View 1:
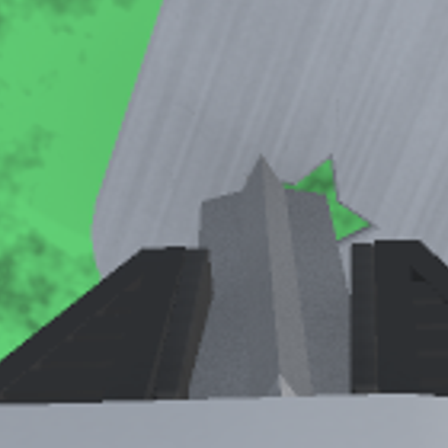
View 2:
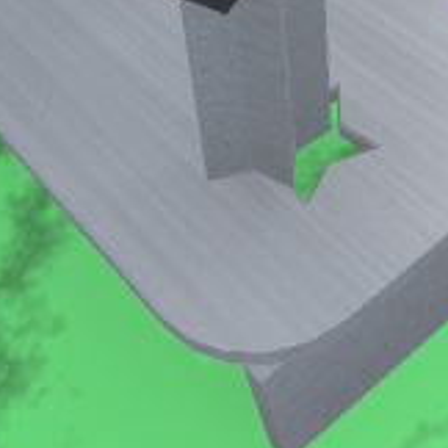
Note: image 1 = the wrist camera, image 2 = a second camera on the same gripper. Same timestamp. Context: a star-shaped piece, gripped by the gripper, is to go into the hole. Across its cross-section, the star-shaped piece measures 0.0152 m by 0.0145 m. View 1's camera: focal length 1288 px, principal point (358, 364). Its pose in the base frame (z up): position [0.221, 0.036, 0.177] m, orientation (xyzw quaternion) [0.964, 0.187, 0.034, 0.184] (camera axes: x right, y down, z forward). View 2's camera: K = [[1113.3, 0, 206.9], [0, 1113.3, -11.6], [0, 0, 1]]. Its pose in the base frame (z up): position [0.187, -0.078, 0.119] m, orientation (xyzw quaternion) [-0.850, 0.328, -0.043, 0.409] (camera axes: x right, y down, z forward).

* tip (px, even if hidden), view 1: (265, 215)
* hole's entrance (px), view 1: (304, 222)
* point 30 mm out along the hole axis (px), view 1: (292, 299)
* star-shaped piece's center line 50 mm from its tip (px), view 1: (279, 391)
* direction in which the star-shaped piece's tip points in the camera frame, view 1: [-0.09, -0.41, 0.91]
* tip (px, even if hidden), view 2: (260, 144)
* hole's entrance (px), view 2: (298, 138)
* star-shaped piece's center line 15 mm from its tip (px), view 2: (250, 45)
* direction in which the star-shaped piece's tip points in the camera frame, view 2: [0.10, 0.77, 0.63]
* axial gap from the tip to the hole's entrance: 3.3 mm
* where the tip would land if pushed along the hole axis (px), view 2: (265, 163)
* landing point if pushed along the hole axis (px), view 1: (266, 208)
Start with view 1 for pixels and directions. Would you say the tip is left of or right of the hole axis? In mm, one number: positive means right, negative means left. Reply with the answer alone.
-5.0
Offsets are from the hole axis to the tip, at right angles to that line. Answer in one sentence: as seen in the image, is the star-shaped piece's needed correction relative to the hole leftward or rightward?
Its needed correction is rightward.
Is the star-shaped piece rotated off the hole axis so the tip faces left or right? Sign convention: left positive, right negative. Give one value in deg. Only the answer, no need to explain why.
5.9
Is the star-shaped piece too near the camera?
Yes
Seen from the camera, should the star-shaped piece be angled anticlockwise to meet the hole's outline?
No
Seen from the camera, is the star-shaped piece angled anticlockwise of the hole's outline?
Yes
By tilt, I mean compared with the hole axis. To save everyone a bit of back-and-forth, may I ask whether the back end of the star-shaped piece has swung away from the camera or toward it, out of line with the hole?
Away
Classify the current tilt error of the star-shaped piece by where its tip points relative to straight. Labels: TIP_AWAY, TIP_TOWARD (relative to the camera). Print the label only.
TIP_TOWARD
